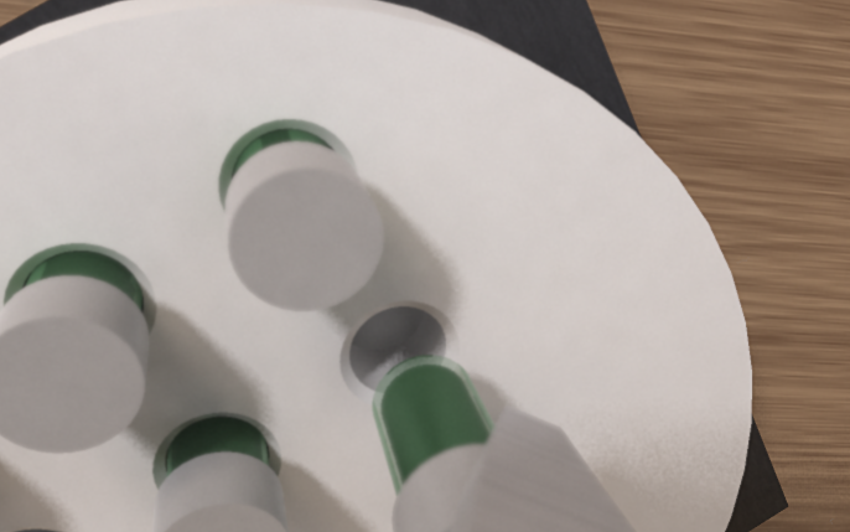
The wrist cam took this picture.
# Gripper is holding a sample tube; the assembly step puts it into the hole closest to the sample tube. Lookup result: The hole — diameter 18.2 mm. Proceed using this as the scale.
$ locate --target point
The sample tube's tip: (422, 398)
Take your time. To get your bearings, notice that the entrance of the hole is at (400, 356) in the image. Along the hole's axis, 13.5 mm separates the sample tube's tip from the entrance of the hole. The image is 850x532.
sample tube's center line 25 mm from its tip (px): (458, 487)
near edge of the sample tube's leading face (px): (406, 361)
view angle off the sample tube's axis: 33°
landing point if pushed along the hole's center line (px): (405, 359)

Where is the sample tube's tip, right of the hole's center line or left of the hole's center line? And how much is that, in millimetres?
0 mm

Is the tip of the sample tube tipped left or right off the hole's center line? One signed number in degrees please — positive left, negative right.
-1

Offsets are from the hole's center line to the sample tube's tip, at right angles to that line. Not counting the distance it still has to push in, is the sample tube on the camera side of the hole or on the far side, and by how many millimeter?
On the far side, 1 mm.

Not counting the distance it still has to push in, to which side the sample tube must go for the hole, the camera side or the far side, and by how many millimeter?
To the camera side, 1 mm.

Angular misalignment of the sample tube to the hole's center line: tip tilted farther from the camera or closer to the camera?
farther

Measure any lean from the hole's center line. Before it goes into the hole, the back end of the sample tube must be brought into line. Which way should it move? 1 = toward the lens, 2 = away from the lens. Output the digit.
2
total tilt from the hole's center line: 2°
